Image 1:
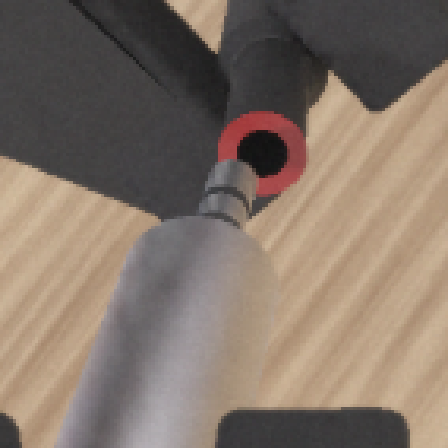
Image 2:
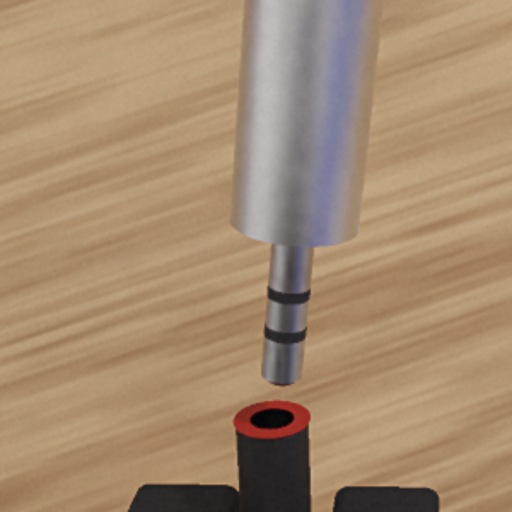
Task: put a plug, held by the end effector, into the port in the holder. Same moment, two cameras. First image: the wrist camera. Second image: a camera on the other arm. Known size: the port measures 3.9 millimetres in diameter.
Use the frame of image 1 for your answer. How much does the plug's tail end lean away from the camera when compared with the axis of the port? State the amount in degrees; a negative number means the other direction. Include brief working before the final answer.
If it were straight, the plug would be seen about 26° from end-on
It's seen about 31° from end-on
Its tail end leans 31 - 26 = 5° away from the camera, so its tip points toward the camera
=> 5
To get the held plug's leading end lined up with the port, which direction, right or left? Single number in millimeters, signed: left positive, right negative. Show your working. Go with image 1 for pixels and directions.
Tip at [234, 177], port at [262, 153]
Gap along the axis ≈ 4.6 mm
Pushed straight in, it lands at [238, 149]
Its miss has a component of 24.5 px left
Scale that way ≈ 13.47 px/mm
Offset = 24.5 / 13.47 = 1.8 mm
=> -1.8
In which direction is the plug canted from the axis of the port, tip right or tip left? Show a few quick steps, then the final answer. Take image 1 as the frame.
Tip at [234, 177]
20 mm back along its center line: [184, 338]
If it were straight, that would be at [213, 319]
The difference has a component of 26.6 px left
At about 16.13 px/mm, that's 26.6 / 16.13 = 1.6 mm
Its tail end leans asin(1.6 / 20) = 5° that way, so its tip points right
=> right
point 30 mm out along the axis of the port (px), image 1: [236, 371]
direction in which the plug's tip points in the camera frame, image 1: [0.08, -0.42, 0.91]
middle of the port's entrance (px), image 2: [272, 419]
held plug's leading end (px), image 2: [281, 379]
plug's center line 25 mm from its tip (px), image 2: [306, 89]
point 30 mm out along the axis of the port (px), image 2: [257, 77]
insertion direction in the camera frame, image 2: [-0.01, 0.95, 0.32]
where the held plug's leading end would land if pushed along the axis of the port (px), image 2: [282, 427]
